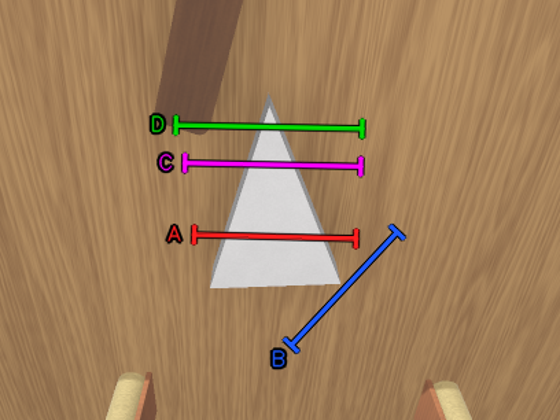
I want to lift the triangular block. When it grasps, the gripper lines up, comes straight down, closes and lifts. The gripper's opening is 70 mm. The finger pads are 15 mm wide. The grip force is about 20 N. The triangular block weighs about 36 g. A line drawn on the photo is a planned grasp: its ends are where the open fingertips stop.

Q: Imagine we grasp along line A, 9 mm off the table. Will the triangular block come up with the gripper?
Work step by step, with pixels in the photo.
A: Open fingertips: (194, 234) and (356, 238)
Way in: clear.
The fingers overlap it by 10 mm from their tips.
Width at the pads: 48 mm
Once gripped, the pads press on it about 20° from head-on.
Weight: about 36 g
Center of mass: (272, 224), 6 mm horizontally from the middle of where it's gripped
The pads can hold that.
Answer: Yes
